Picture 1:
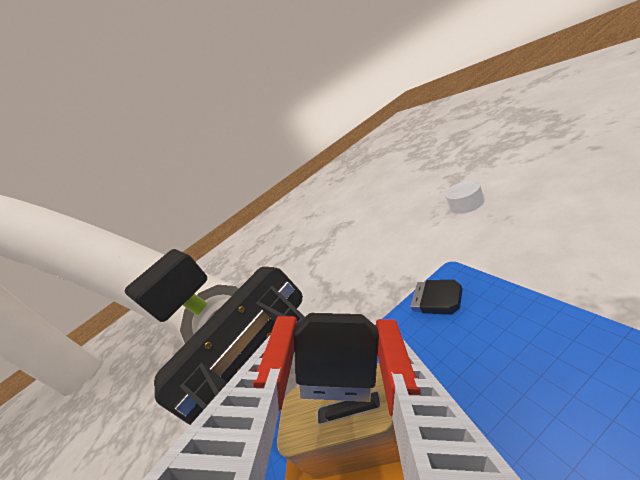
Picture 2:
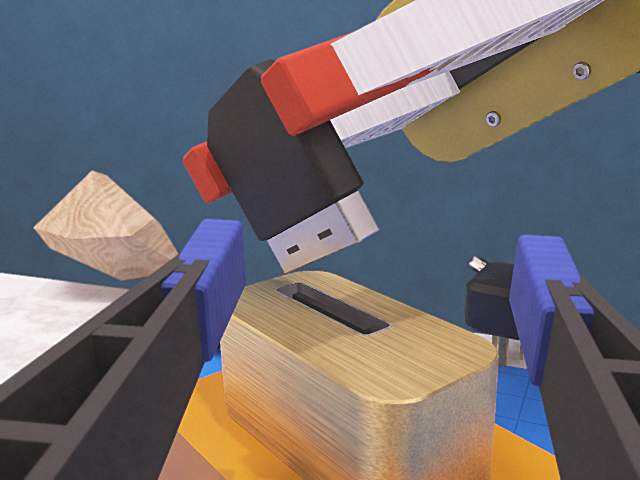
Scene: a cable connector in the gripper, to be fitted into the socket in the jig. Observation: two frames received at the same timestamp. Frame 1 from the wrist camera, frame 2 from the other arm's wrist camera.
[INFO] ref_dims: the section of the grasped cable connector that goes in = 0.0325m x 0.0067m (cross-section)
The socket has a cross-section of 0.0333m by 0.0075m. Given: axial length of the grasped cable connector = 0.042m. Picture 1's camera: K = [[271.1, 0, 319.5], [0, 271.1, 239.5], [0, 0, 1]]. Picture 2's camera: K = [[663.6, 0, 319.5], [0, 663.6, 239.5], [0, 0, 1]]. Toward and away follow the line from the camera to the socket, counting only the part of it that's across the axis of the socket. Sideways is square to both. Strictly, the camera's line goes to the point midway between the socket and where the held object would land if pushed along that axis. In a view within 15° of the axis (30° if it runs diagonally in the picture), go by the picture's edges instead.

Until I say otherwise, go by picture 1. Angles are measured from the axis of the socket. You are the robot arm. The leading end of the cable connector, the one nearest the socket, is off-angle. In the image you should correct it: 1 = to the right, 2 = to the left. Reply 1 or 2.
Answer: 1

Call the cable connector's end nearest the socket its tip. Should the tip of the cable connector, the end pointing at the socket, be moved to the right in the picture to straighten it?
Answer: Yes
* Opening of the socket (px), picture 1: (347,407)
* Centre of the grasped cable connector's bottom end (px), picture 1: (335,394)
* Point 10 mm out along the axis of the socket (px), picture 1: (338,397)
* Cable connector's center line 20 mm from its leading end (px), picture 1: (335,359)
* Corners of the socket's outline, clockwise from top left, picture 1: (318,408), (377,391), (380,406), (317,424)
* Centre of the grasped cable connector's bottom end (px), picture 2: (328,253)
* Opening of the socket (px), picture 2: (329,306)
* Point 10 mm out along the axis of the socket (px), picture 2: (328,265)
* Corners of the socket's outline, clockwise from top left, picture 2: (274,289), (299,282), (391,325), (365,335)
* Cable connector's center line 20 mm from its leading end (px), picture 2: (285,174)
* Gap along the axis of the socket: 12.8 mm
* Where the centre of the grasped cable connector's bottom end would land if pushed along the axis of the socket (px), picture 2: (330,306)
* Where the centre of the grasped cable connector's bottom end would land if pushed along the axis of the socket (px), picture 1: (347,408)

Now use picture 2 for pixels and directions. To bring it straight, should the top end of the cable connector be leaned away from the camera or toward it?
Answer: Lean it 15 degrees toward the camera.

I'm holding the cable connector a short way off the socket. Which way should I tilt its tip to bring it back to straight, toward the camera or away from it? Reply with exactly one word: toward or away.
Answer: away
